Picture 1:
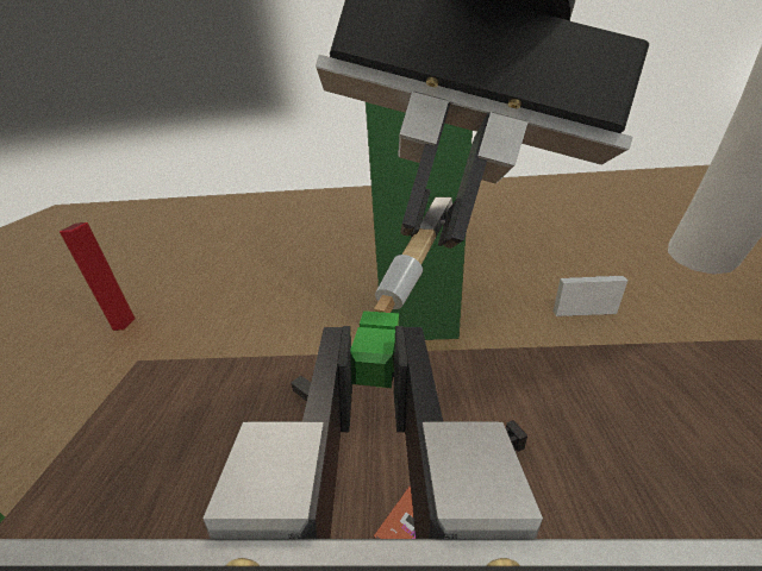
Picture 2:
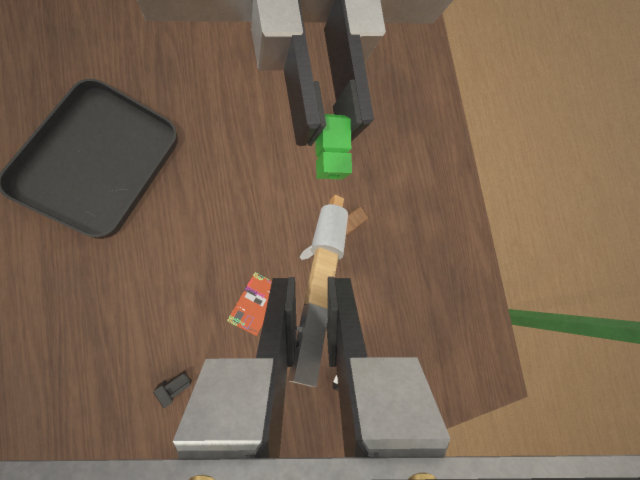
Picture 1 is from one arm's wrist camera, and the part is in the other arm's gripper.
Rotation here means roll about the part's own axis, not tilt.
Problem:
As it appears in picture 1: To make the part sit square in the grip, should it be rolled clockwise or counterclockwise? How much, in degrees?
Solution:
clockwise, 26.4 degrees
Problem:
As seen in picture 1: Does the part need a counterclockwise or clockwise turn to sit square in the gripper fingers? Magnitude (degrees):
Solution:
clockwise, 26.4 degrees
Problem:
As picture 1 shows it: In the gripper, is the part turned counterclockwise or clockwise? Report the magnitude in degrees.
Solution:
counterclockwise, 26.4 degrees
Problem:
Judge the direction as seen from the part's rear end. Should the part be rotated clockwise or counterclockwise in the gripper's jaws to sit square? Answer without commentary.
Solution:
counterclockwise
